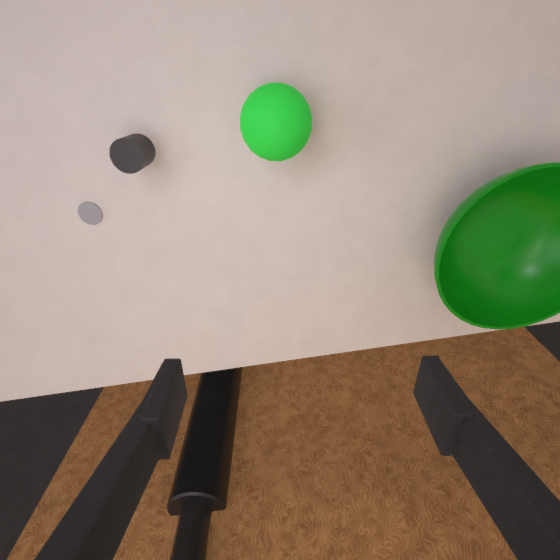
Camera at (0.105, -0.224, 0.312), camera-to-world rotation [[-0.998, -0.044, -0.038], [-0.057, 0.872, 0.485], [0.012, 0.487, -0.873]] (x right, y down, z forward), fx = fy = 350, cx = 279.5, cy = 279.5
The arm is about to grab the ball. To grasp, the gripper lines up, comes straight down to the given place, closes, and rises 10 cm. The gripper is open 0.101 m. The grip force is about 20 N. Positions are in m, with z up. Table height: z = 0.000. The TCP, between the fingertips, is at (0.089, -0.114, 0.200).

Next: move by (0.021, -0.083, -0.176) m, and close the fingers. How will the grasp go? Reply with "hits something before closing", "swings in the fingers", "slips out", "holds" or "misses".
holds

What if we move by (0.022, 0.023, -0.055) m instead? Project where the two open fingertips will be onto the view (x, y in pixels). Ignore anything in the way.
(170, 337) and (338, 335)

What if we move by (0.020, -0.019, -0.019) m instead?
(145, 314) and (368, 312)

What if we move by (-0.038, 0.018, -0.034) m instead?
(270, 358) and (454, 356)

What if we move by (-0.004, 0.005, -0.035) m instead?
(207, 335) and (398, 333)

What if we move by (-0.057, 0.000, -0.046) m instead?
(307, 320) and (488, 318)

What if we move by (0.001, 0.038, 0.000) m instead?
(188, 435) and (395, 432)

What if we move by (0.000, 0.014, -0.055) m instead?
(207, 326) and (378, 324)

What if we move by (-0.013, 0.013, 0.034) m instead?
(202, 472) and (475, 468)
